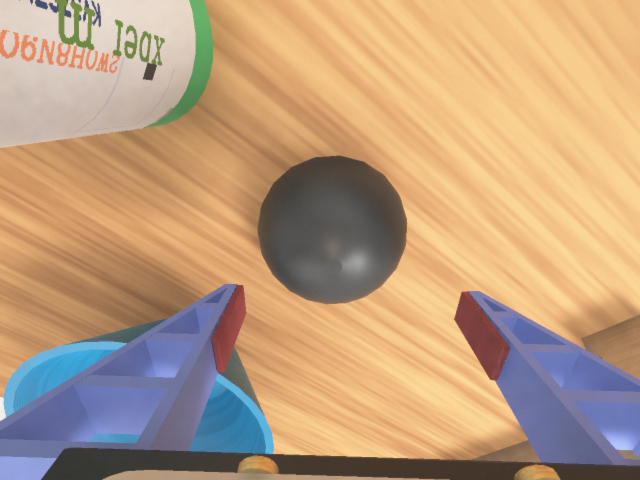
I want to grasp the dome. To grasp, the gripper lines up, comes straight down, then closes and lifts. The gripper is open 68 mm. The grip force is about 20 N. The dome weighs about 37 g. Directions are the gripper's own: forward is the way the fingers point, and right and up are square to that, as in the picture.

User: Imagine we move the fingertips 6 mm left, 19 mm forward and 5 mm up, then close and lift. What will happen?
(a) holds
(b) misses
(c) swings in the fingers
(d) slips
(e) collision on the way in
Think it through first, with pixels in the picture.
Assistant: Open fingertips: (240, 256) and (423, 261)
Their height above the table: 20 mm
Way in: clear.
The fingers overlap it by 11 mm from their tips.
They meet a corner or a slope.
That's too steep for friction to hold.
Answer: d
